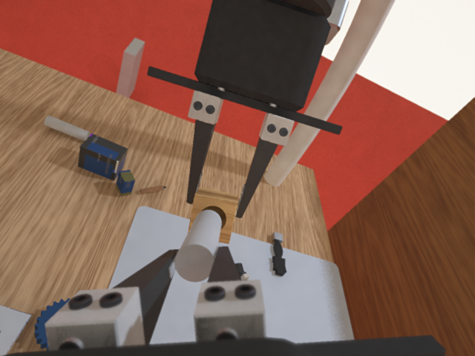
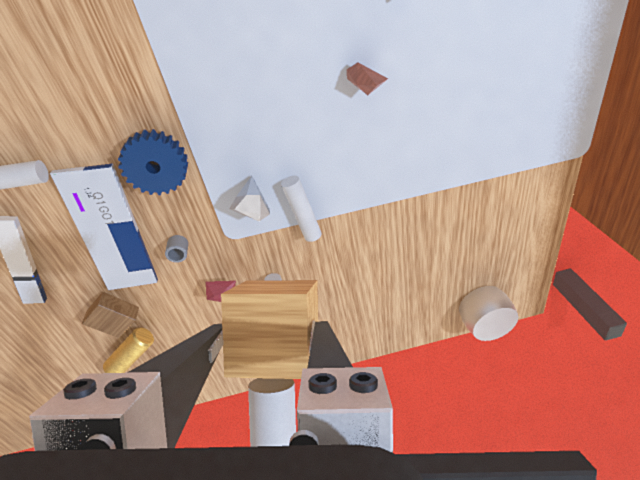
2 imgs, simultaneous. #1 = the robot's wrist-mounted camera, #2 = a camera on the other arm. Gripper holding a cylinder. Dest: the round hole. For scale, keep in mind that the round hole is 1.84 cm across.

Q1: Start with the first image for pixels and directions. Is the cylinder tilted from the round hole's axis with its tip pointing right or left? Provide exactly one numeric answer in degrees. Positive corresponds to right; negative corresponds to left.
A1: 0
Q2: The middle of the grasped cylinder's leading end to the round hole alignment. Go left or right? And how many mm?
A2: right, 2.0 mm
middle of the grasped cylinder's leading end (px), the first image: [208, 222]
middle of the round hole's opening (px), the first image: [212, 219]
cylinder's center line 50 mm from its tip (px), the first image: [198, 250]
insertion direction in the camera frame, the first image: [-0.01, -0.14, 0.99]
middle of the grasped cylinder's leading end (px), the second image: [271, 383]
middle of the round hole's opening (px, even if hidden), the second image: [275, 363]
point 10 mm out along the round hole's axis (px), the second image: [276, 389]
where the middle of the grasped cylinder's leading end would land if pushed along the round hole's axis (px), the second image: [270, 362]
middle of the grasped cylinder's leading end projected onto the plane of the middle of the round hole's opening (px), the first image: [209, 219]
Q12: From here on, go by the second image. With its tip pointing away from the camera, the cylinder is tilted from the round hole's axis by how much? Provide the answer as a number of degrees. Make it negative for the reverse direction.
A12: 0
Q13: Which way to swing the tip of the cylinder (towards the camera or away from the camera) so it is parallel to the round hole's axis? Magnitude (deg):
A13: 0°
